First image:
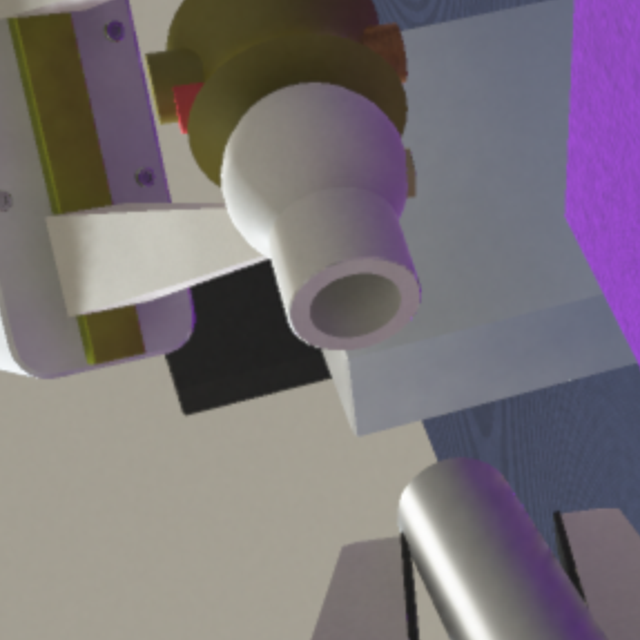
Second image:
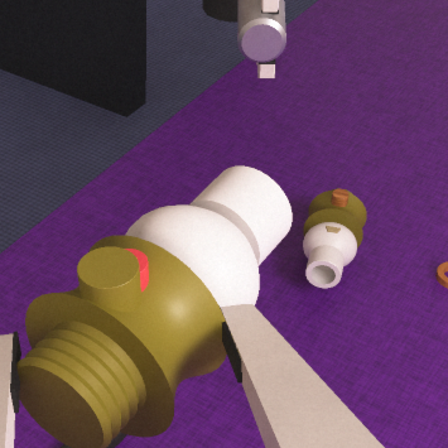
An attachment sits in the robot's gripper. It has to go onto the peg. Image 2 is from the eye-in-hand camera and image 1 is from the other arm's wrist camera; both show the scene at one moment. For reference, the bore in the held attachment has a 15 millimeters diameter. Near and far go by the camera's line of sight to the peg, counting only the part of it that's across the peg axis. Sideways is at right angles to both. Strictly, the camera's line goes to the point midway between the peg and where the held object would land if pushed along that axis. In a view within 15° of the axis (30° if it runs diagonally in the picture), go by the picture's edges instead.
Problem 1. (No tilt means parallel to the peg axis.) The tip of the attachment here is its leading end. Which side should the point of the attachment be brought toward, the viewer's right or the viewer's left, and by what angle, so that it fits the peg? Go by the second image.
The viewer's left, 31°

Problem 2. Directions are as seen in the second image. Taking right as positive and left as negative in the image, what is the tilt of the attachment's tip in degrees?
31°

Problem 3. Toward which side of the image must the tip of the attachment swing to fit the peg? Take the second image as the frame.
Left

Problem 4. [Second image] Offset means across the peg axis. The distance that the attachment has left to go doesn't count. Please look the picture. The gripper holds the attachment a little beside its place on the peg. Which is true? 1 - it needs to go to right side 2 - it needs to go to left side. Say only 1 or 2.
1

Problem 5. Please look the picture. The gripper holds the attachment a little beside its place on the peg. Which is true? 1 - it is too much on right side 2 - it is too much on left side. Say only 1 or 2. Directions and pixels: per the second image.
2

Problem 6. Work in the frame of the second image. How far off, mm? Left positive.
3.1 mm

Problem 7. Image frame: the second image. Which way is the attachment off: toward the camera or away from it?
Away from the camera, 0.8 mm.

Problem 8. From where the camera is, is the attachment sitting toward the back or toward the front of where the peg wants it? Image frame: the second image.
back
